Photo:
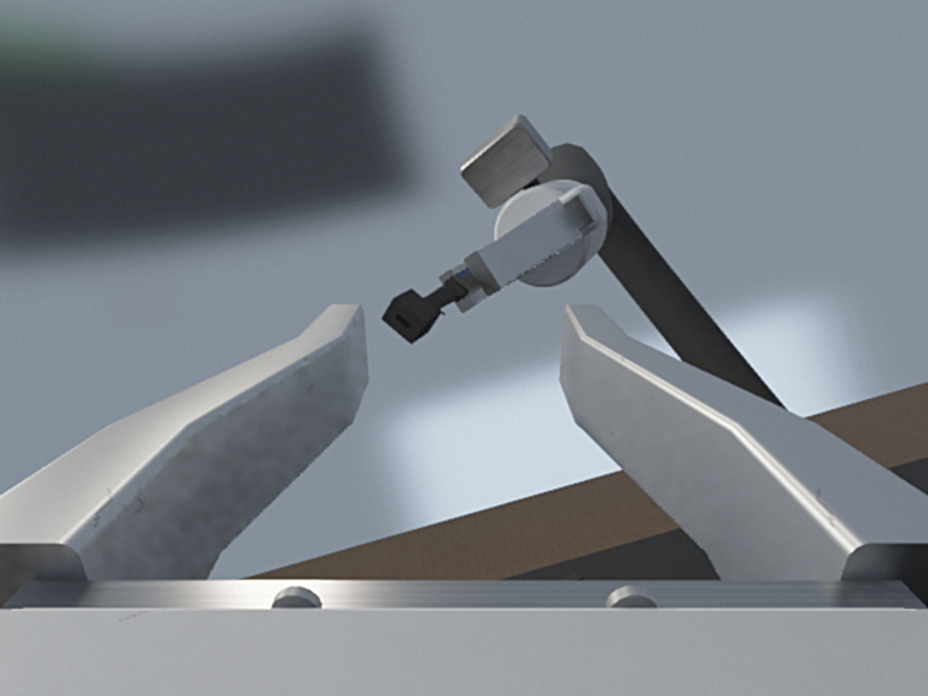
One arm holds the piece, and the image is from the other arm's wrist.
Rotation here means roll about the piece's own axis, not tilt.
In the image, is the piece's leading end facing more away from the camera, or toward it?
toward

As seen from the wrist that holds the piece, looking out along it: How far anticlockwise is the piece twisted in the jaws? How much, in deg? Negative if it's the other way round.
-19.7
